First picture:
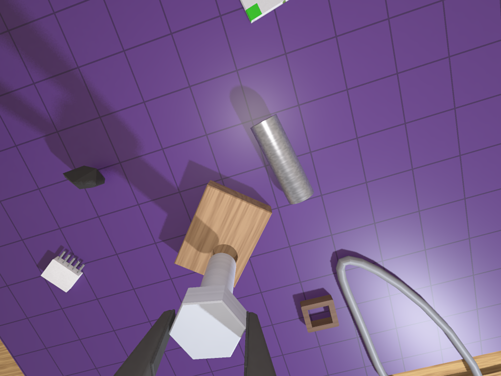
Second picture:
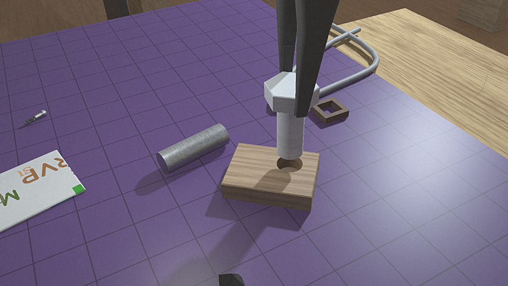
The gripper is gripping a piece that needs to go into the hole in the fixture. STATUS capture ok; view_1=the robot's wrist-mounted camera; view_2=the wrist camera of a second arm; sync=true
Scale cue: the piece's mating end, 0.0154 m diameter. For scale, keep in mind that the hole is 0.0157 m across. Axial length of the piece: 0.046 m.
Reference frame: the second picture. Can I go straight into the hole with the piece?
Yes. It's lined up and straight, so guide it straight in.
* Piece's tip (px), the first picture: (221, 265)
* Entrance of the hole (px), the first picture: (224, 256)
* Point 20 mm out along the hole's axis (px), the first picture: (219, 276)
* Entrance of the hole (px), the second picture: (289, 163)
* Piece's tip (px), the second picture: (289, 151)
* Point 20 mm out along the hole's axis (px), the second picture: (290, 137)
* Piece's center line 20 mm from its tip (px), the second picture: (290, 123)
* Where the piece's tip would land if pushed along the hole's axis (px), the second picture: (289, 163)
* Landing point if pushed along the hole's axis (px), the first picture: (224, 256)
